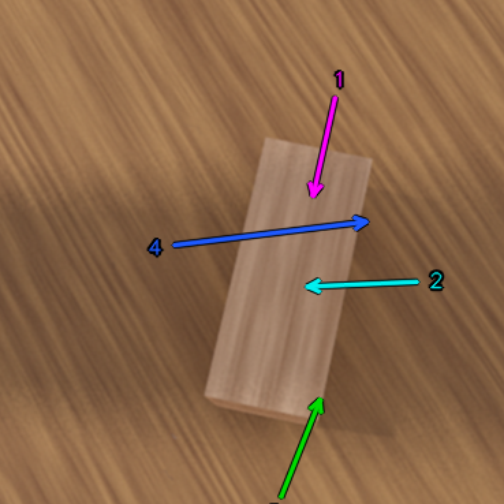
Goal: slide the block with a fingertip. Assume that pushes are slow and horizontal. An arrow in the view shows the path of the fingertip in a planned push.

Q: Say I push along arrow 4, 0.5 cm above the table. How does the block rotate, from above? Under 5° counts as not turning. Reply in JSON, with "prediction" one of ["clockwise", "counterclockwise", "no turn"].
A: {"prediction": "clockwise"}
